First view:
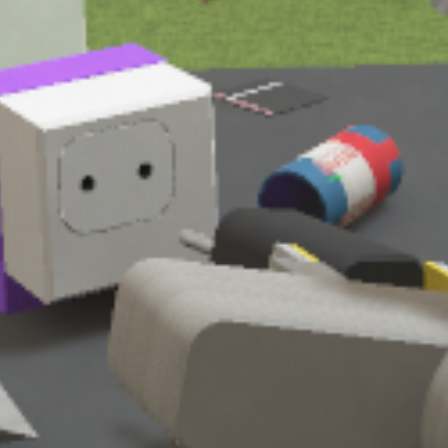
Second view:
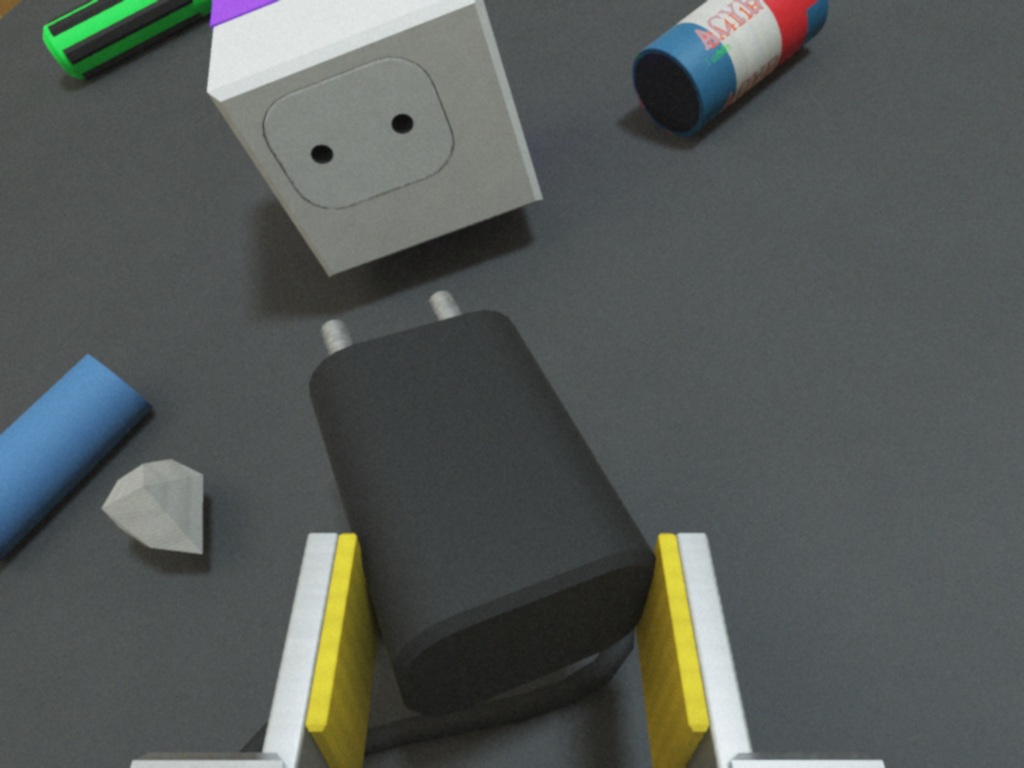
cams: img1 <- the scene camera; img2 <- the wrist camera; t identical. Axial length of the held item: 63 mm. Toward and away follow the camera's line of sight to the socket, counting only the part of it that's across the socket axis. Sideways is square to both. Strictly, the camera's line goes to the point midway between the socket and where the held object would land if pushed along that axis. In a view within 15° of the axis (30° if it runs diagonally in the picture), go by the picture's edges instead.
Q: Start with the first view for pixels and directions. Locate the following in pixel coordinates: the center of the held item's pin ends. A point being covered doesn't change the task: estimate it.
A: (210, 236)

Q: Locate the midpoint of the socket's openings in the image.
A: (116, 177)

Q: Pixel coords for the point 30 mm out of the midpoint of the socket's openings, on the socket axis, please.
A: (166, 208)

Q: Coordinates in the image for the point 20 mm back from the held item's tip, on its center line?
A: (260, 257)

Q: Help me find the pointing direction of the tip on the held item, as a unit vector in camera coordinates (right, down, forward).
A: [-0.59, -0.08, 0.80]

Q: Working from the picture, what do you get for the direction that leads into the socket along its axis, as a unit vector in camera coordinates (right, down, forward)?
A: [-0.42, -0.10, 0.90]

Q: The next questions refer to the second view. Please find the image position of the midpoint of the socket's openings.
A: (362, 139)

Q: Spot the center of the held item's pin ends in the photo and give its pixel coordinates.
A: (387, 313)

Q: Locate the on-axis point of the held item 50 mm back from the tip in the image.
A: (493, 552)

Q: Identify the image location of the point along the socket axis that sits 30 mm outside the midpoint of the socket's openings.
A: (374, 223)

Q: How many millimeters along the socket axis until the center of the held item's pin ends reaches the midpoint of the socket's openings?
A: 54.9 mm

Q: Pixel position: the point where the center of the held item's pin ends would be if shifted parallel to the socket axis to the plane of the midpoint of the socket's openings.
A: (362, 139)

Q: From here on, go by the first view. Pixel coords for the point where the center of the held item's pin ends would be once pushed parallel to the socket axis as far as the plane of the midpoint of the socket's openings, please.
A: (116, 177)

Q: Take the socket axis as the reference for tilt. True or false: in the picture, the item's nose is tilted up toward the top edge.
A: False

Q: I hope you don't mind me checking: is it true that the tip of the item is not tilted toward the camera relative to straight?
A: No

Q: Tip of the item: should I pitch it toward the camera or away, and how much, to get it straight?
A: Away, 9°

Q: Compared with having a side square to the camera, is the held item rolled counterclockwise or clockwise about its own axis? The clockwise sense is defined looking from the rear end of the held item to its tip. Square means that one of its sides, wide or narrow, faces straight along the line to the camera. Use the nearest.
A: Counterclockwise

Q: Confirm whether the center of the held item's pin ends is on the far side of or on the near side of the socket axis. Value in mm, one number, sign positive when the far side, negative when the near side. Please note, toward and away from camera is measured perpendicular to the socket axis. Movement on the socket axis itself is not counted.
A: 0.0

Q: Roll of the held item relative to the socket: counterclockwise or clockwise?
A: Clockwise

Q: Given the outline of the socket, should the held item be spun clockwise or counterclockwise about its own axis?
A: Counterclockwise
